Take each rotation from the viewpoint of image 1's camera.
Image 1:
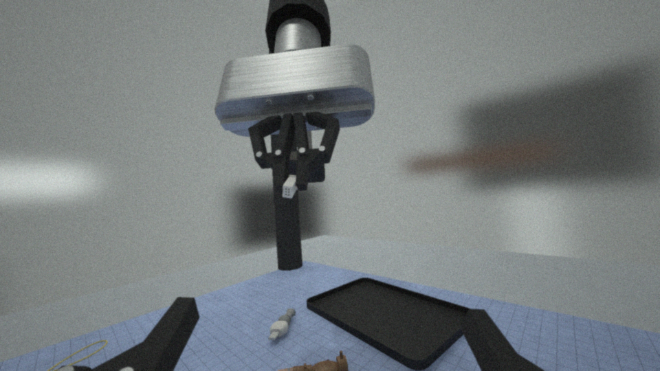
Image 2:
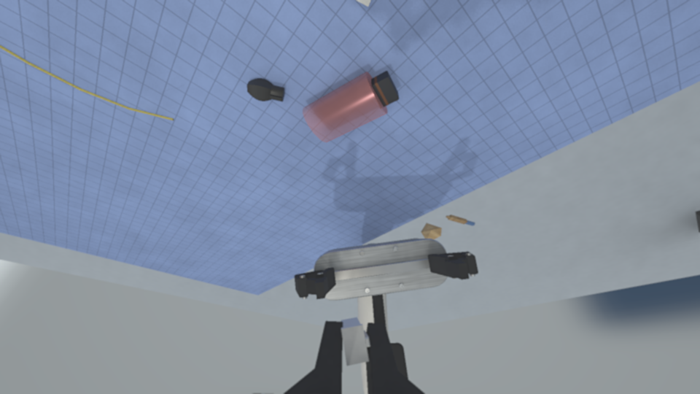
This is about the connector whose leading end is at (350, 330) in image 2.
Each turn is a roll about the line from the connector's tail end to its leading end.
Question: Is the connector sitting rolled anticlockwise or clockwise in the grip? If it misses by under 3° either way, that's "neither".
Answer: clockwise

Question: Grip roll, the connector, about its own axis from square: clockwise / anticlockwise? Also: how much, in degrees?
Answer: 12.3° clockwise
